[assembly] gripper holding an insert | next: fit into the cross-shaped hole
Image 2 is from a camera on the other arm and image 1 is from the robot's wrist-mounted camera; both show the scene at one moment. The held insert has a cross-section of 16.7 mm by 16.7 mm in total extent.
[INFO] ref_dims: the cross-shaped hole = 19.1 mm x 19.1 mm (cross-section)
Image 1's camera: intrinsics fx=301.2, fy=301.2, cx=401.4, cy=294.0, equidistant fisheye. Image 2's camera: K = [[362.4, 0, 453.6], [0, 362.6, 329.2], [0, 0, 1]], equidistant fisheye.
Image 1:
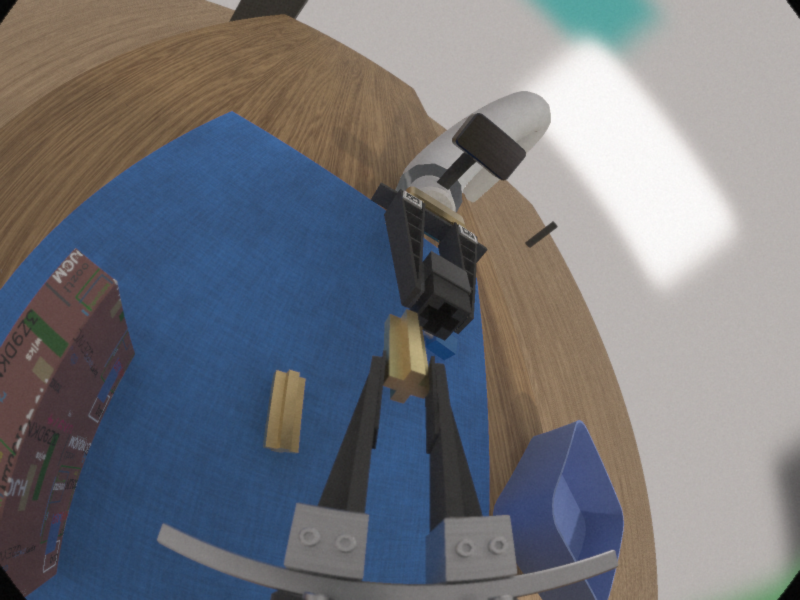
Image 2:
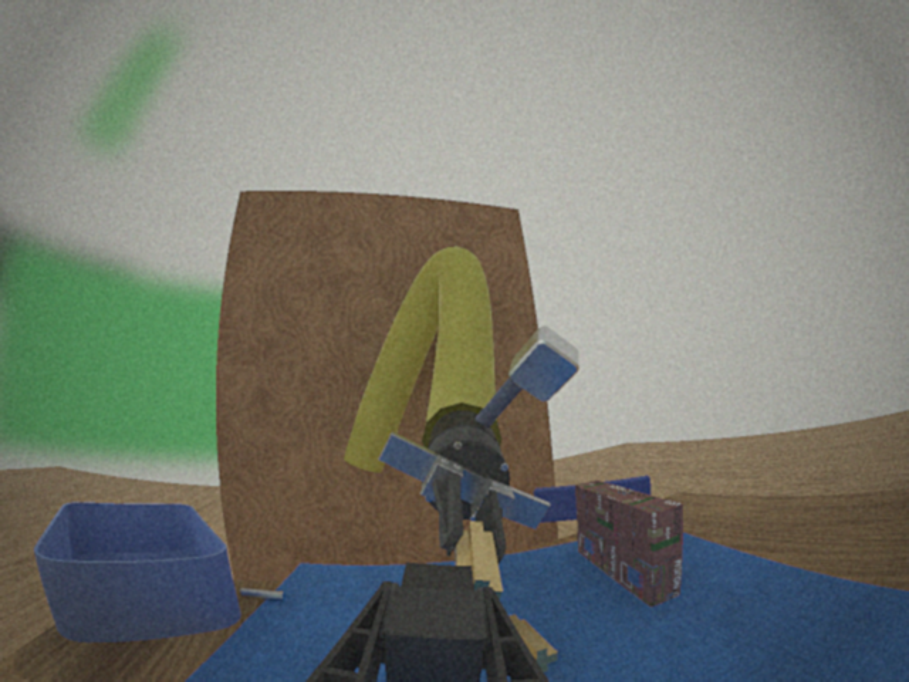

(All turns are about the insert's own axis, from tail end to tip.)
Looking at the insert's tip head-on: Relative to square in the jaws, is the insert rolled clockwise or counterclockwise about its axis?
Counterclockwise

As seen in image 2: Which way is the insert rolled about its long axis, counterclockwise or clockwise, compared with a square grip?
Counterclockwise

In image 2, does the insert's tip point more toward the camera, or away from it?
Toward

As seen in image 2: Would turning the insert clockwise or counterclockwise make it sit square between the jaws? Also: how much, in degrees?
19° clockwise
